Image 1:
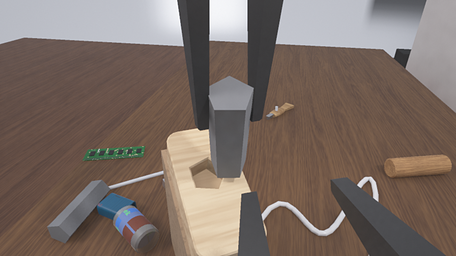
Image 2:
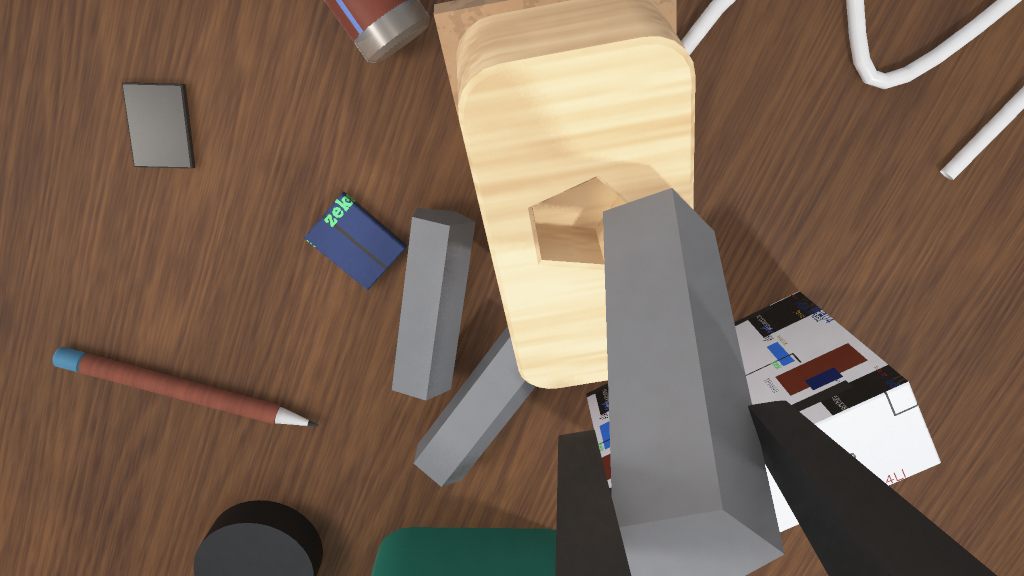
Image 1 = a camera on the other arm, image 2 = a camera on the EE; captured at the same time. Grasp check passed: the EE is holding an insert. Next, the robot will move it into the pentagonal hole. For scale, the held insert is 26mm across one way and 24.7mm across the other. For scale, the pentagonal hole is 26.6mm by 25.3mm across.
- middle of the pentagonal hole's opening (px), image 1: (208, 173)
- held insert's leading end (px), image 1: (228, 164)
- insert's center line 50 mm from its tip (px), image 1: (229, 123)
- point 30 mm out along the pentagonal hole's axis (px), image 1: (212, 151)
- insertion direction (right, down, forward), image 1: [-0.15, 0.62, 0.77]
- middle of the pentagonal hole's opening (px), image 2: (583, 228)
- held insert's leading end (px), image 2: (653, 235)
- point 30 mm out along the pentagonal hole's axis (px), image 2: (605, 316)
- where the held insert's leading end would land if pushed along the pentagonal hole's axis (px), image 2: (646, 217)
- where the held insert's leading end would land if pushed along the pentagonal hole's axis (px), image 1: (226, 169)
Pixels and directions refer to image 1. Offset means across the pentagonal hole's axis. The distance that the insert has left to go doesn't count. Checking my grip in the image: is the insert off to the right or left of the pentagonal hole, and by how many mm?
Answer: Right, 13.0 mm
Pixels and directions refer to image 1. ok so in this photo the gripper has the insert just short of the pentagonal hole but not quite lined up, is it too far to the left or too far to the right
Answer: too far to the right
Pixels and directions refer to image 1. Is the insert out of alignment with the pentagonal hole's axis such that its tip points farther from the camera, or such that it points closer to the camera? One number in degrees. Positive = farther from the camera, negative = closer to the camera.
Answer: 4
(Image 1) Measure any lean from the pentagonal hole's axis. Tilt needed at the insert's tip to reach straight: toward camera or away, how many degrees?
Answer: Toward, 4°
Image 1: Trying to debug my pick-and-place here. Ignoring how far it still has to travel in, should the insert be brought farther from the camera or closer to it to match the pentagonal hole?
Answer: Closer
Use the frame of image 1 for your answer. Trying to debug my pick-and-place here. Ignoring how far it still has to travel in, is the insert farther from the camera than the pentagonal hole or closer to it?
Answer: Farther
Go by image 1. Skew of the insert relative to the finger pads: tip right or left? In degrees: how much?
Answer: right, 9 deg
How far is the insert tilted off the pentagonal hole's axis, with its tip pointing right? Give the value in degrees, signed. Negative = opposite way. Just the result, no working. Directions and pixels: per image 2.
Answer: 9
